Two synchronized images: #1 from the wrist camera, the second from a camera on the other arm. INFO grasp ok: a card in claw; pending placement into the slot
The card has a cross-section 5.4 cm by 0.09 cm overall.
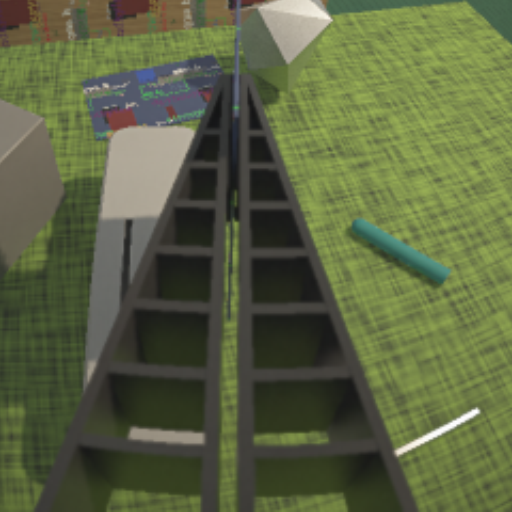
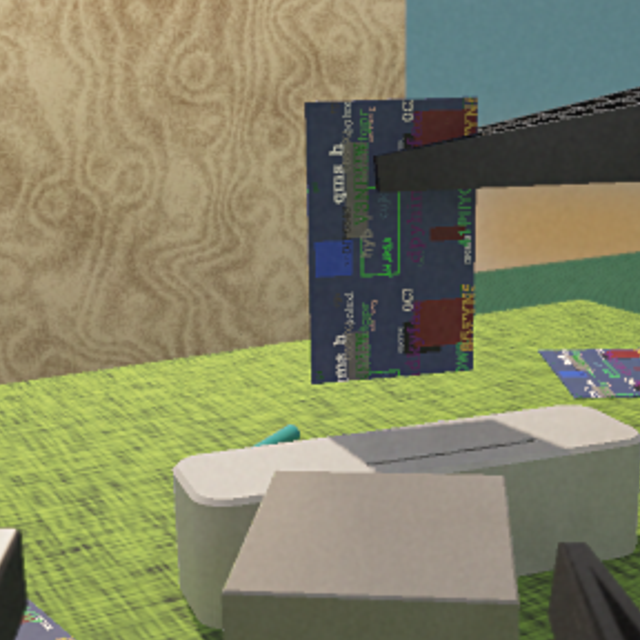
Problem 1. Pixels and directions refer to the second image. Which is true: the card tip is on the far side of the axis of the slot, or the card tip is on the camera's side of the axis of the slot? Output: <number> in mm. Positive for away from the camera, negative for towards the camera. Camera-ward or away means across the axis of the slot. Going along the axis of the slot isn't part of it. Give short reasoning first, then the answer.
The second image: tip at [393, 377], slot at [454, 451]
The first image: tip at [230, 249], slot at [125, 281]
Let g be the gap along the axis, d the offset away from the second image's camera, and s the offset to the right in the second image
s ≈ -18.9 mm
In the second image it looks 23.3 mm out along the axis: 0.94 g + 0.33 d + 0.01 s = 23.3
In the first image it looks 36.1 mm across the axis (right is positive): 0.76 d - 0.65 s = 36.1
Solving: g = 14.0 mm, d = 31.3 mm
Answer: 31.3
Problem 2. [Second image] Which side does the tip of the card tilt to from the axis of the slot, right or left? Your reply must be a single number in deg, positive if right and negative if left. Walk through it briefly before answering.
Tip at [393, 377]
50 mm back along its center line: [393, 220]
If it were straight, that would be at [393, 220]
The difference has a component of 0.0 px left
At about 3.26 px/mm, that's 0.0 / 3.26 = 0.0 mm
Its upper end leans asin(0.0 / 50) = 0° that way
Answer: 0
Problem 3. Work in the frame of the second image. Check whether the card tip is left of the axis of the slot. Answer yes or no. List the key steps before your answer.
Tip at [393, 377], slot at [454, 451]
Gap along the axis ≈ 13.8 mm
Pushed straight in, it lands at [393, 418]
Its miss has a component of 61.2 px left
Scale that way ≈ 3.25 px/mm
Offset = 61.2 / 3.25 = 18.8 mm
Answer: Yes
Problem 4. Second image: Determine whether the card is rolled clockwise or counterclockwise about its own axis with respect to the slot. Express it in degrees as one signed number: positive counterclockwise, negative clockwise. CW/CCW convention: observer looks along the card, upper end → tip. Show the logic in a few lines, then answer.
Across its tip, its midline runs from [315, 384] to [468, 370]
Matched to the slot, that would run from [317, 386] to [465, 368]
So it's rolled about 5° clockwise
Answer: -5
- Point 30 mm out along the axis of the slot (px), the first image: [112, 233]
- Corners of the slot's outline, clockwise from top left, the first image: [125, 218], [132, 218], [126, 353], [118, 352]
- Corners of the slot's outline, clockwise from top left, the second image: [365, 462], [534, 438], [539, 440], [368, 465]
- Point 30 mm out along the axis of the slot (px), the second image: [455, 352]
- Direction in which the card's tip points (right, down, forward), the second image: [0.02, 0.96, 0.29]
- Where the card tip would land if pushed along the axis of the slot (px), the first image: [229, 270]
